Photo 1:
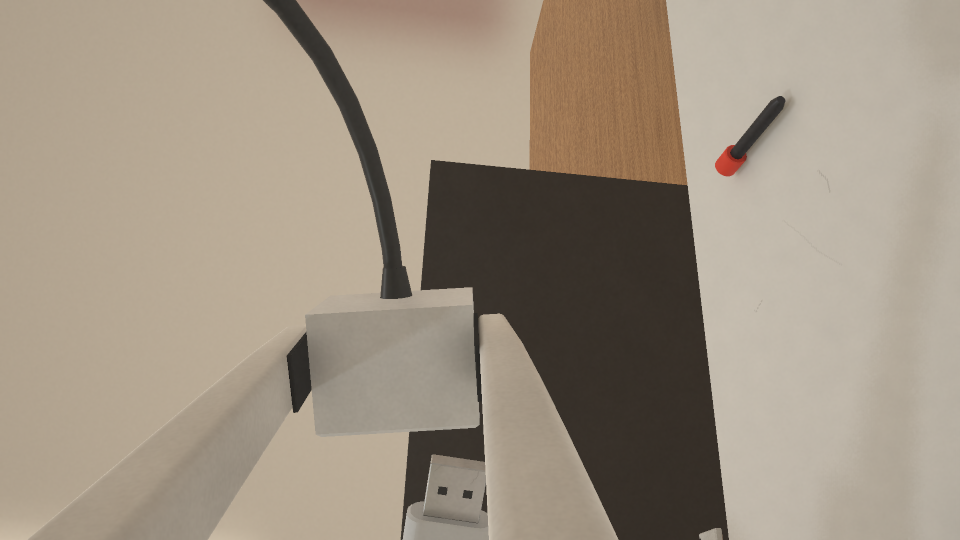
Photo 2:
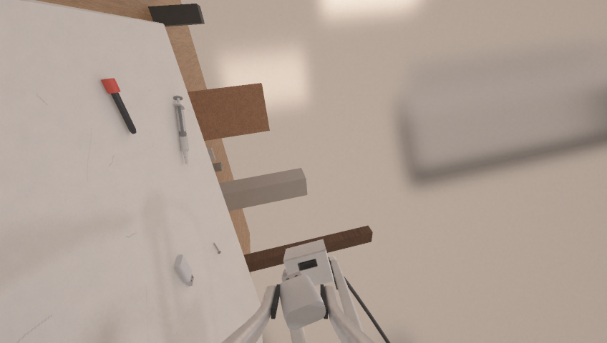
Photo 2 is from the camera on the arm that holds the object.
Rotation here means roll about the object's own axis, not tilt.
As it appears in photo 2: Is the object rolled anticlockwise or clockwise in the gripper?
Anticlockwise
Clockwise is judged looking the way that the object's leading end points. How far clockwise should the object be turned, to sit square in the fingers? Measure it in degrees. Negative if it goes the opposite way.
15.5
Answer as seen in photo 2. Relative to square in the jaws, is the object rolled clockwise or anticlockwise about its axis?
Anticlockwise
